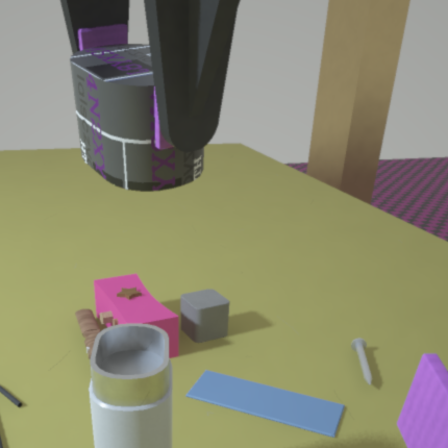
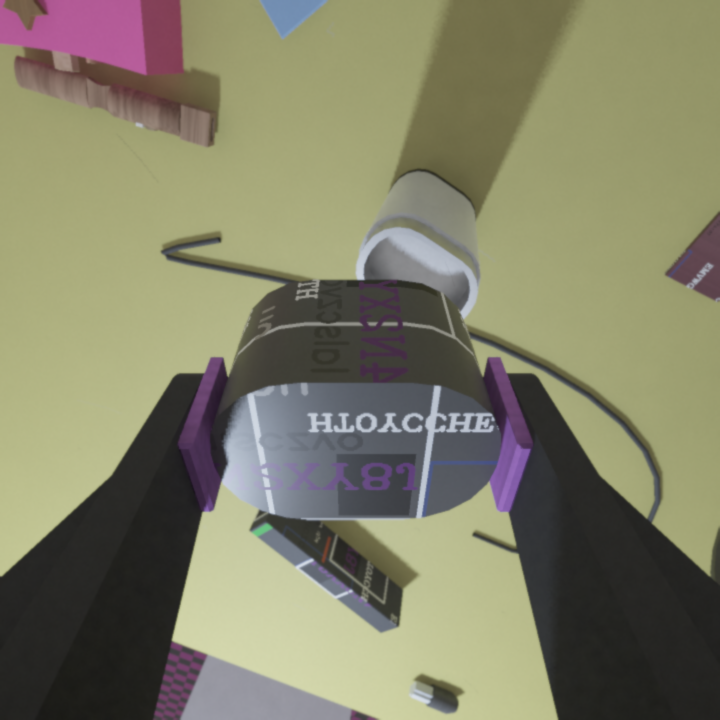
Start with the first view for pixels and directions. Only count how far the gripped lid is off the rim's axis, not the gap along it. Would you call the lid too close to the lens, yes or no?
No
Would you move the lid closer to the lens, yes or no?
Yes
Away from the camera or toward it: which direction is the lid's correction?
Toward the camera.
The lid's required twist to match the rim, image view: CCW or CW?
CW
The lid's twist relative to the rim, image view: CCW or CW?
CCW
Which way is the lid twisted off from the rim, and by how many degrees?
Counterclockwise, 30°
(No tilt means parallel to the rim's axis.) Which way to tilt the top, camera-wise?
Away from the camera.
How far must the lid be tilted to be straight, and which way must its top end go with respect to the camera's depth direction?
12 degrees, top end away from the camera
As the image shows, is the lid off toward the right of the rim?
Yes
